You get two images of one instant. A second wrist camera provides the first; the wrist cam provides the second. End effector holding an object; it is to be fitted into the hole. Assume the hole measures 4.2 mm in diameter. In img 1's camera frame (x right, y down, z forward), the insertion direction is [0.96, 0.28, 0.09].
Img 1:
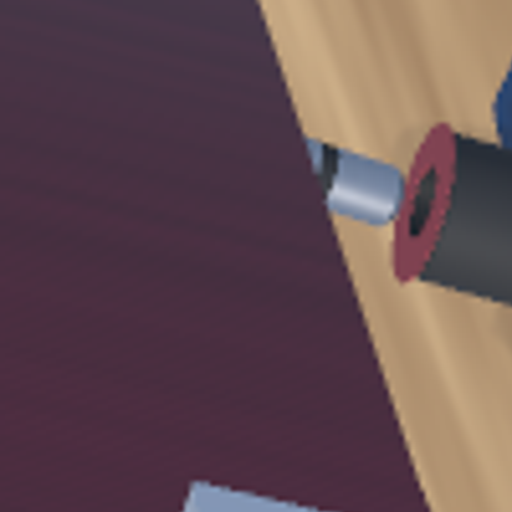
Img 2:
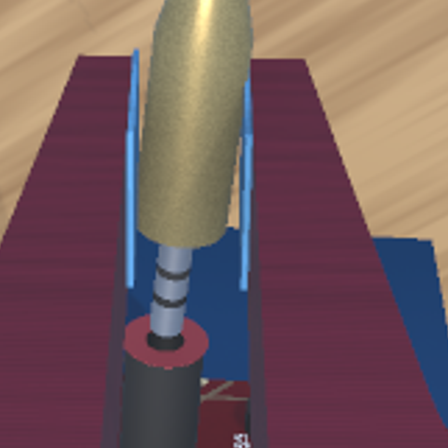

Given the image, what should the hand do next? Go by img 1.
Swing the object's back end 2 degrees toward the bottom of the picture, pivoting on its leading end. Then push it straight in.

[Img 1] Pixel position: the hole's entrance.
x=423, y=202

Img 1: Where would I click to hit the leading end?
x=396, y=200

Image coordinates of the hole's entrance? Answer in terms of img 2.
x=165, y=340

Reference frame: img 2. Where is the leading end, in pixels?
x=165, y=330

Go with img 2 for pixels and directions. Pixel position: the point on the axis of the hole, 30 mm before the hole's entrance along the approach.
x=181, y=96

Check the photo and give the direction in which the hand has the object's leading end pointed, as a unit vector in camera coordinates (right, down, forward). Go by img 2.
[-0.09, 0.88, 0.46]

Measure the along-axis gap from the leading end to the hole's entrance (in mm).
2 mm

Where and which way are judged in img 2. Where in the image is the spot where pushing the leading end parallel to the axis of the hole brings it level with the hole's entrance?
x=164, y=342

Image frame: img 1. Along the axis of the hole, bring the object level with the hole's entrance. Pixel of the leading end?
x=423, y=208

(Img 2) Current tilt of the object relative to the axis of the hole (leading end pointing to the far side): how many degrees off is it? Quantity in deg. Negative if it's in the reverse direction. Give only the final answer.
0
